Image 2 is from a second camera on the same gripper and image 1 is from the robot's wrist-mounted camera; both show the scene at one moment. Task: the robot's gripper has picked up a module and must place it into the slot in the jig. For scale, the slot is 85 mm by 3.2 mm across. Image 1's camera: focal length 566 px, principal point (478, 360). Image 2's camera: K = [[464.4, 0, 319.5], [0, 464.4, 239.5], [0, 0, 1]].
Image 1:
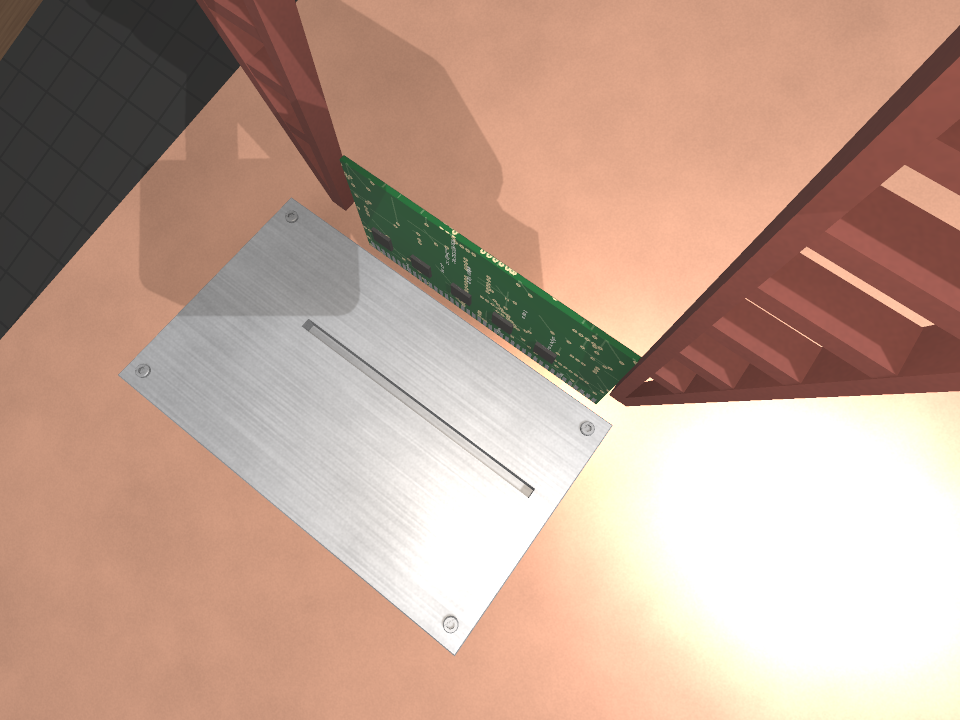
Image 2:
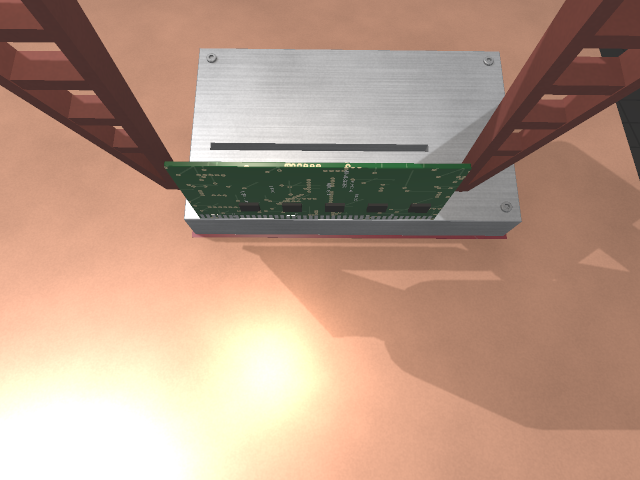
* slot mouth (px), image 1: (413, 404)
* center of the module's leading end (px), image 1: (479, 319)
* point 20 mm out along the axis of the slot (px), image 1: (406, 387)
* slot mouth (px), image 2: (319, 147)
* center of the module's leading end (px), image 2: (317, 217)
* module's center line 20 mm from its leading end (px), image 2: (317, 195)
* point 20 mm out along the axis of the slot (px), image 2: (320, 119)
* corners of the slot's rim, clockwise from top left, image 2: (211, 142), (426, 144), (427, 151), (211, 150)
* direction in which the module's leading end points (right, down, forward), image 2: [-0.01, 0.29, 0.96]
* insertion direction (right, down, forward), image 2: [-0.01, 0.29, 0.96]
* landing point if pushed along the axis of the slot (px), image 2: (317, 222)
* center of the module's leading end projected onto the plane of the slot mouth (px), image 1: (479, 326)
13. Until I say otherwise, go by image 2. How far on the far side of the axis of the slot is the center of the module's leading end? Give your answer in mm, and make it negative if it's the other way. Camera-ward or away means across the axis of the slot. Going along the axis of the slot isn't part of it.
-31
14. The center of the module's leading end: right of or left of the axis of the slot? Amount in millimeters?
0 mm
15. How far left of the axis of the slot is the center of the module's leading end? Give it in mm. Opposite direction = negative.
0
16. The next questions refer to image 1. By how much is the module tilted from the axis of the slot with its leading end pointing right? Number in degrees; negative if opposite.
0
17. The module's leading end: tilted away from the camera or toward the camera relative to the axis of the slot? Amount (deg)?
0 deg
